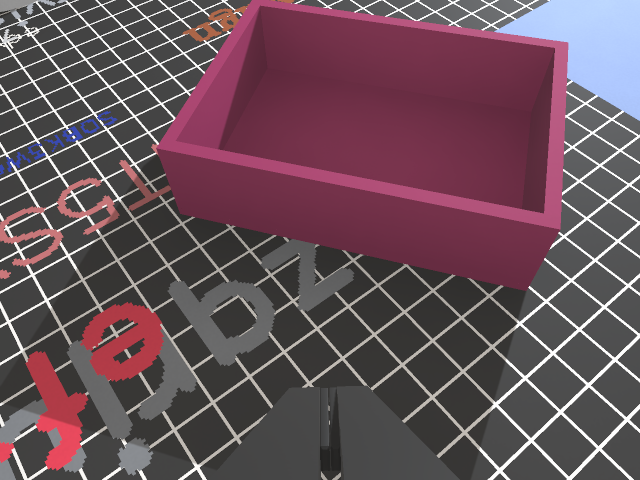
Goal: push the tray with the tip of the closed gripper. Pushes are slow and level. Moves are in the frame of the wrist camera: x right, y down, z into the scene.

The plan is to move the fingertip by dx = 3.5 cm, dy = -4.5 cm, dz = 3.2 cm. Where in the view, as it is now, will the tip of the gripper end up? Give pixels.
(446, 209)

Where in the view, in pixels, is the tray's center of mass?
(373, 138)

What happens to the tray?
It slides, and turns counterclockwise by about 15° (seen from above).

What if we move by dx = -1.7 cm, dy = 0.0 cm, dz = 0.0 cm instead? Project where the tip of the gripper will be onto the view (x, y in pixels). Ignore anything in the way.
(256, 397)
